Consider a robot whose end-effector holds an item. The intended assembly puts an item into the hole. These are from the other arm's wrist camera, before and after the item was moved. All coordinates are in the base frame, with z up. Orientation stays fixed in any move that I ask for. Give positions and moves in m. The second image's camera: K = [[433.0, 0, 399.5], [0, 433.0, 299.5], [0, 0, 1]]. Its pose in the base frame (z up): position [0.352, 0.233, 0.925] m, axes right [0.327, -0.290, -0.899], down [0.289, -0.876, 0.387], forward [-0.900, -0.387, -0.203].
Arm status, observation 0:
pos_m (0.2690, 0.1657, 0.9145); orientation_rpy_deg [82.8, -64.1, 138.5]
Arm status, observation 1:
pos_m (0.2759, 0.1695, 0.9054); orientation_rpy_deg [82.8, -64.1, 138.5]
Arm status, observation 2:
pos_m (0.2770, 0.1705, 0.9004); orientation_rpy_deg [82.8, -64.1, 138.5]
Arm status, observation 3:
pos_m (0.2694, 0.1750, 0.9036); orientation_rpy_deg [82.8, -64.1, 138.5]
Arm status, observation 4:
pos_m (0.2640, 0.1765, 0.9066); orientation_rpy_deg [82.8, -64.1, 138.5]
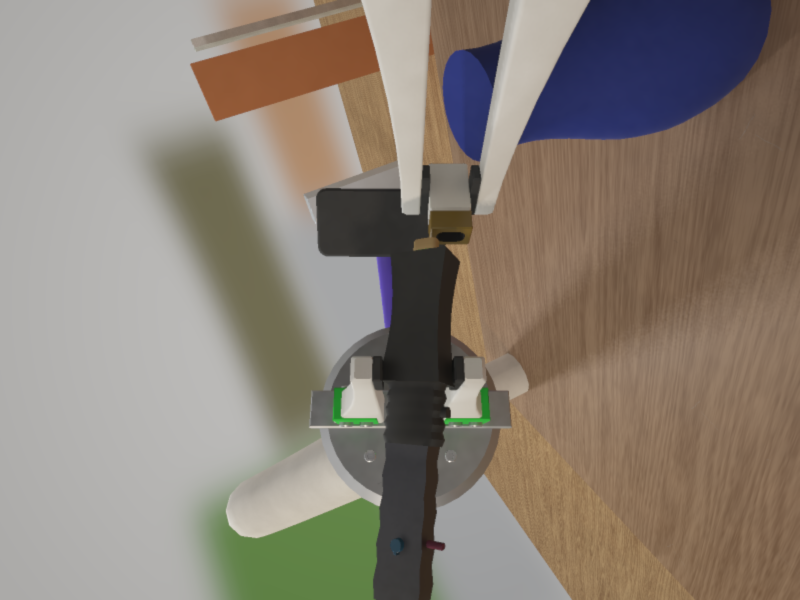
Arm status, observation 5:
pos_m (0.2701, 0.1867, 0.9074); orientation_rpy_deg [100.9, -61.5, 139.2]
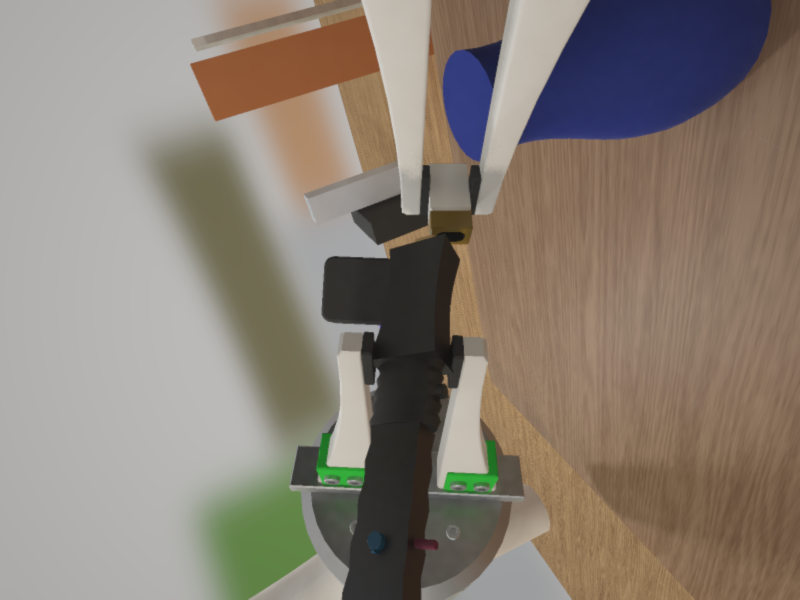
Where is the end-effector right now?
(0.2701, 0.1867, 0.9074)
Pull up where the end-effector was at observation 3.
(0.2694, 0.1750, 0.9036)
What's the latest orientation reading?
[100.9, -61.5, 139.2]
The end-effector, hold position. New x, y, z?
(0.2701, 0.1867, 0.9074)
